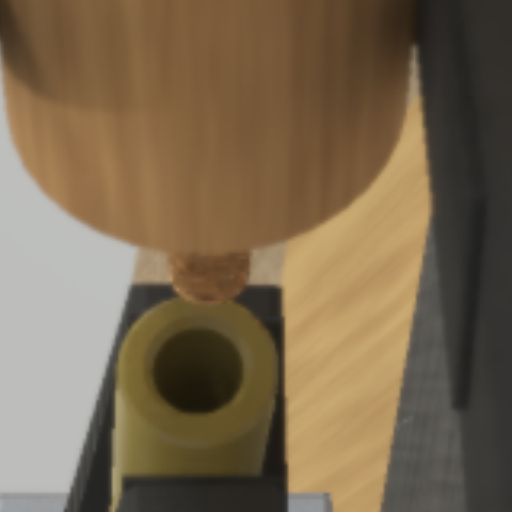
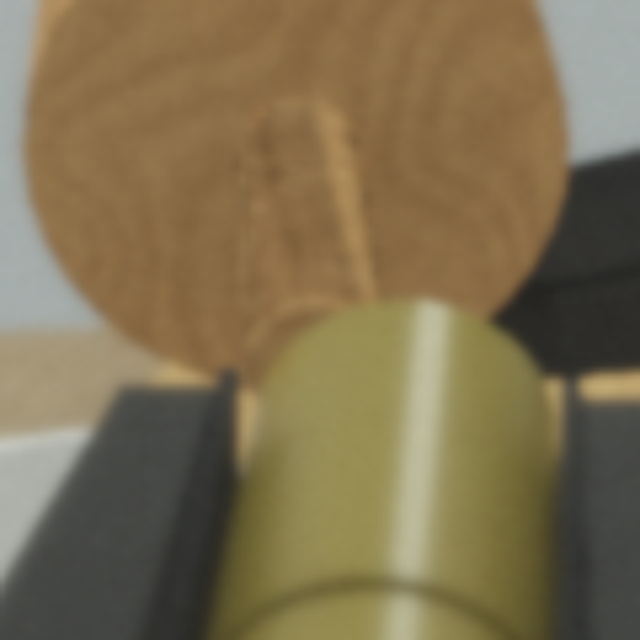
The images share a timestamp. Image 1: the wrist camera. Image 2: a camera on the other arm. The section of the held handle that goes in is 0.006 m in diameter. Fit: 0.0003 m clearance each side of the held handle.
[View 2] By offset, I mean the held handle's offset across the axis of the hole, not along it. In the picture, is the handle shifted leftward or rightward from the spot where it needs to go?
It's shifted leftward.
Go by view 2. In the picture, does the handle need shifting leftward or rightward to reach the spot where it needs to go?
It needs shifting rightward.
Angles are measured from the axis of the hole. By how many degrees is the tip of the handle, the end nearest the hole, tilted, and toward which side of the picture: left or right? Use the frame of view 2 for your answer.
7° to the right
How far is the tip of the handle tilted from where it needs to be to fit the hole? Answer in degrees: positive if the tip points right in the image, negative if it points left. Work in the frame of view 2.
+7°
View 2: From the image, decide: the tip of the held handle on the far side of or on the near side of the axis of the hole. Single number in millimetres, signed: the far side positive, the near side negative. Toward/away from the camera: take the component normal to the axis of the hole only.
0.8
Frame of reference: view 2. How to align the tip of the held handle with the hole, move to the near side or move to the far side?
near side
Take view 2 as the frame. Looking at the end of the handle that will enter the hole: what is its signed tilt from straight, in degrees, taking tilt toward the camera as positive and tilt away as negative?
-3°
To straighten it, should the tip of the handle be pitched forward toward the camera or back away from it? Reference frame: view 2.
The tip should be pitched forward toward the camera.
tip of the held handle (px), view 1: (210, 271)
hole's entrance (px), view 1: (198, 366)
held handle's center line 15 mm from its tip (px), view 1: (209, 139)
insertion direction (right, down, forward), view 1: [-0.12, 0.66, 0.74]
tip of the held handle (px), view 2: (315, 365)
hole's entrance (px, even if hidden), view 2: (406, 435)
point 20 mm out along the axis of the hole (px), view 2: (426, 234)
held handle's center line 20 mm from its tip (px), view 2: (299, 157)
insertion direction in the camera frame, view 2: [0.00, 0.42, -0.91]
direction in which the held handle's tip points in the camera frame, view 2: [0.11, 0.47, -0.87]
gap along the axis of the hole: 6.9 mm
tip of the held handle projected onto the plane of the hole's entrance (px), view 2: (302, 441)
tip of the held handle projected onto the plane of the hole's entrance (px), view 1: (204, 315)
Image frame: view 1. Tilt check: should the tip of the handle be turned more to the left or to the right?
left
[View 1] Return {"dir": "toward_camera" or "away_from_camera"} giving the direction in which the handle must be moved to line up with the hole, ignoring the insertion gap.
{"dir": "toward_camera"}
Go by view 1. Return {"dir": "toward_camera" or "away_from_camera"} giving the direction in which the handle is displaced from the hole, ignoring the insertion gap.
{"dir": "away_from_camera"}
